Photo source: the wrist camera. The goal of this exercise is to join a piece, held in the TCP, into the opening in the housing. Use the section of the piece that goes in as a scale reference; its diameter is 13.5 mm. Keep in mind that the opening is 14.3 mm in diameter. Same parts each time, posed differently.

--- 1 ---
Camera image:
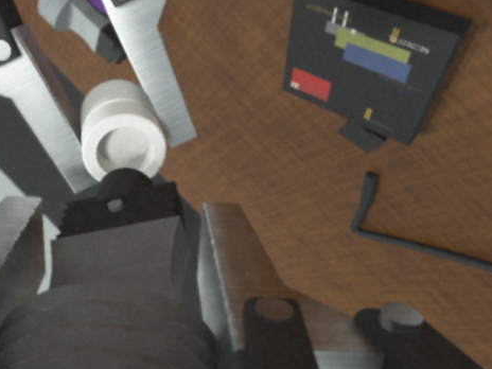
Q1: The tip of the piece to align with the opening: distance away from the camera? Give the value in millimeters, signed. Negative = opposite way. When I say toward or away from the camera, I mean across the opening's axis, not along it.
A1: -5.2
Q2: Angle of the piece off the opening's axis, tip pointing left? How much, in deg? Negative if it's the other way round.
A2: -10
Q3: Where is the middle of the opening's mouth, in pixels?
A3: x=125, y=153

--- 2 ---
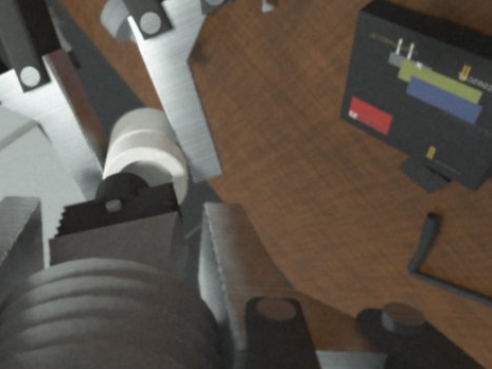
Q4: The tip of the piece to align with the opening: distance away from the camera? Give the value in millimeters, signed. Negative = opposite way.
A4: -1.3
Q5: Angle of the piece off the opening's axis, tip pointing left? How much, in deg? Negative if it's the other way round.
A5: 0
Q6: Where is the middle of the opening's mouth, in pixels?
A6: x=145, y=185

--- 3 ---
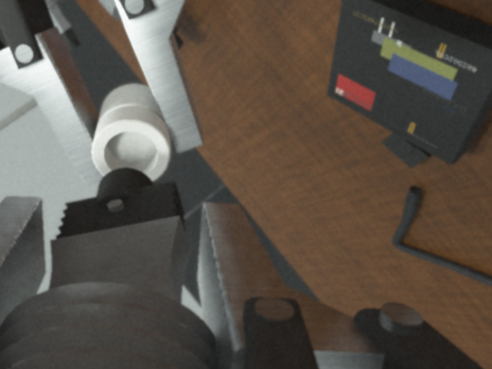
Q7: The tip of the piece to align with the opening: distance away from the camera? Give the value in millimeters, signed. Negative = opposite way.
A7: 0.0
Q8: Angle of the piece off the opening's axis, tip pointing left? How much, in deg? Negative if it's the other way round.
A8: 0
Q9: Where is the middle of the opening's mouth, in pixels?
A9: x=130, y=155

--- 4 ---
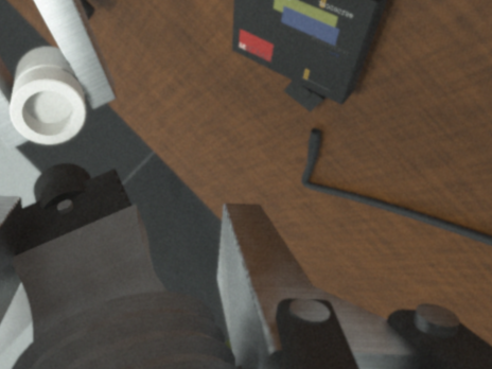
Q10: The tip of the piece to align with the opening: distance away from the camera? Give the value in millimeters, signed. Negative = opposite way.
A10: -1.9
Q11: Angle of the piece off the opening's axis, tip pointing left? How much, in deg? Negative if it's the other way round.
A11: 11
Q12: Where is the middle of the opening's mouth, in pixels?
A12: x=48, y=113

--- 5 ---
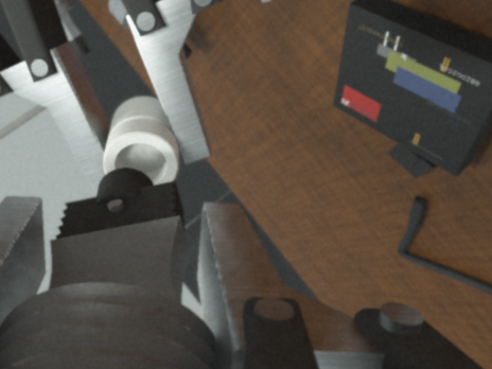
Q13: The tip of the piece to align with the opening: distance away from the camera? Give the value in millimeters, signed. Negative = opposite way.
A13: 4.5
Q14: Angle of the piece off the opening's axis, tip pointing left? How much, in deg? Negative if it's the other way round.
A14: 1
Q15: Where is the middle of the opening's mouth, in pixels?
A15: x=140, y=165
